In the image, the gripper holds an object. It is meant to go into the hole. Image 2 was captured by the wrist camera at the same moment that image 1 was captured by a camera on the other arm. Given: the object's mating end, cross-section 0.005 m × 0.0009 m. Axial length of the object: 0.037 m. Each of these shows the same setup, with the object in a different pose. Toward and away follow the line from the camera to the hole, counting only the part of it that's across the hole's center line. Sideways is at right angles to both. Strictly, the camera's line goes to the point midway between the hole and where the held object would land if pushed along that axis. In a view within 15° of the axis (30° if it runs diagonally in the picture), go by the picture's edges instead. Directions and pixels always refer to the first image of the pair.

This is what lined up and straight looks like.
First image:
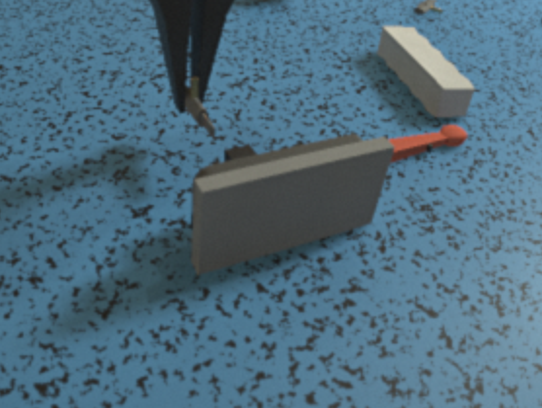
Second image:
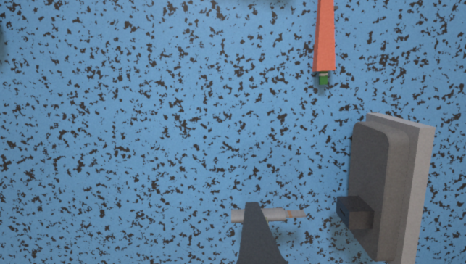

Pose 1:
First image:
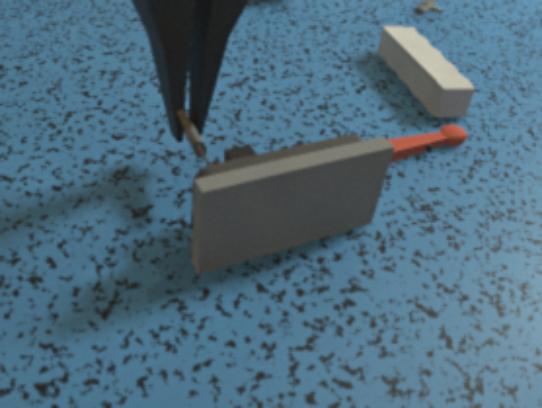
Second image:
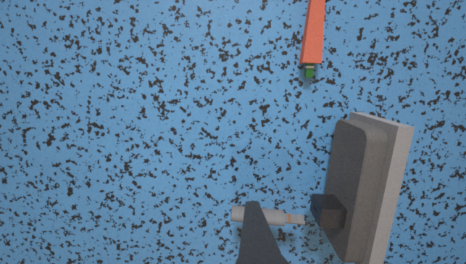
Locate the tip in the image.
[210, 166]

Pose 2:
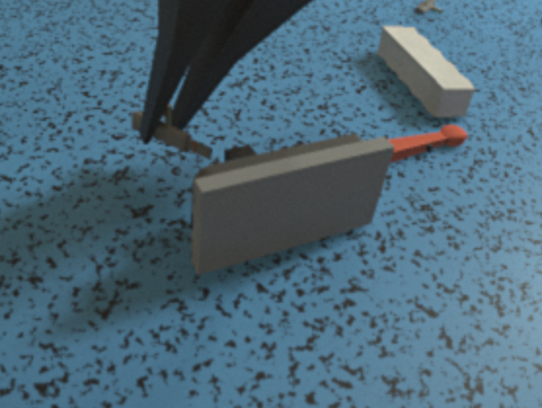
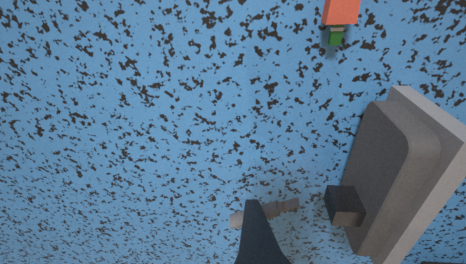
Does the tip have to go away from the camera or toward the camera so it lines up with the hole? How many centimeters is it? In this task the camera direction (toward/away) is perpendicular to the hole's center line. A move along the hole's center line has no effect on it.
Toward, 0.12 cm
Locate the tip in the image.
[211, 154]

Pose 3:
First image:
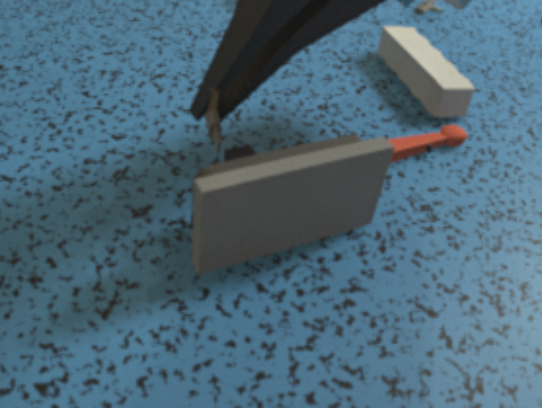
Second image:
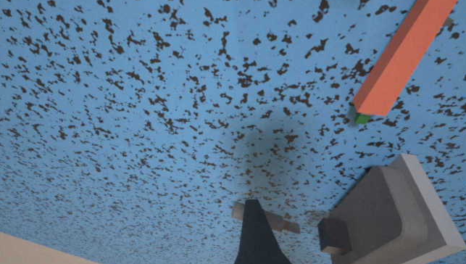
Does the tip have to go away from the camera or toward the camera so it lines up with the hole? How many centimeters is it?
Toward, 0.02 cm
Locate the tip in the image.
[219, 148]

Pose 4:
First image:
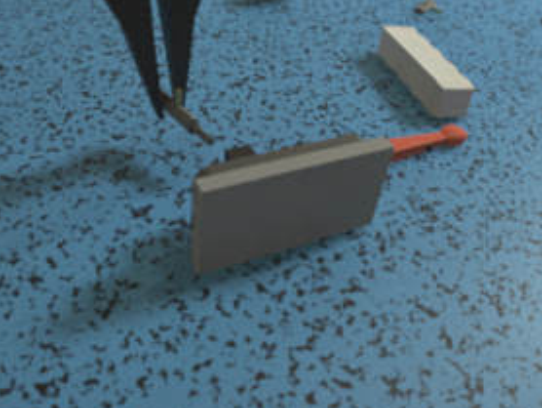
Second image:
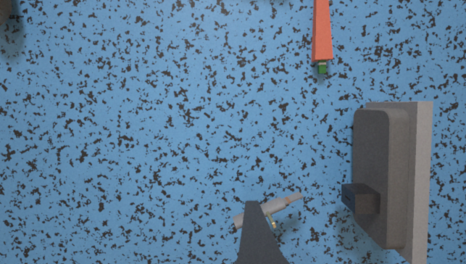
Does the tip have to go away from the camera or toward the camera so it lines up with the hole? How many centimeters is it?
Toward, 0.52 cm
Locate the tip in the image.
[211, 142]

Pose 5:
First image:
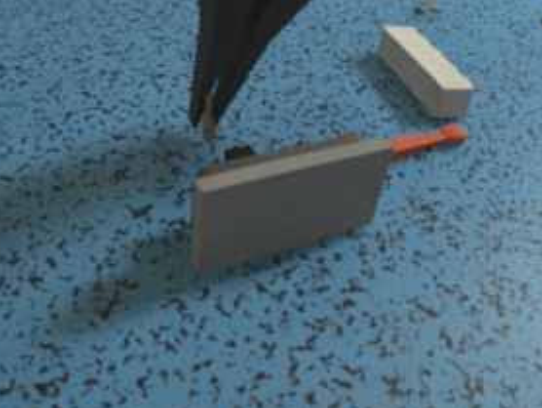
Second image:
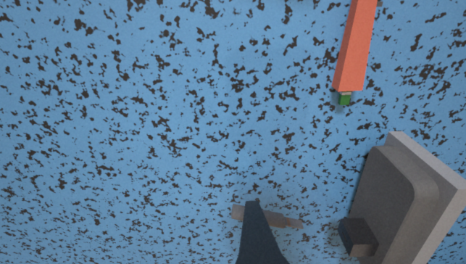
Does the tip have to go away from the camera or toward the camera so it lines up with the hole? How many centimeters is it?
Toward, 0.64 cm
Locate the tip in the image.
[213, 149]
